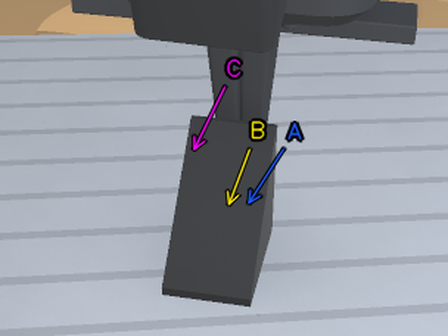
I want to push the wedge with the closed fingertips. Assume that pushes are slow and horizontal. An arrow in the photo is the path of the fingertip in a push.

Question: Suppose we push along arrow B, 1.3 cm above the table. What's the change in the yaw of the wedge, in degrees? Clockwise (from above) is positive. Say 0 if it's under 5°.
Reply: 0

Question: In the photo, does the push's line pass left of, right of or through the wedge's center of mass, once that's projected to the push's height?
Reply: Through it

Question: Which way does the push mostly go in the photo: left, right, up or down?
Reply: down

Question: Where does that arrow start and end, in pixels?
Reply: From (249, 149) to (229, 204)
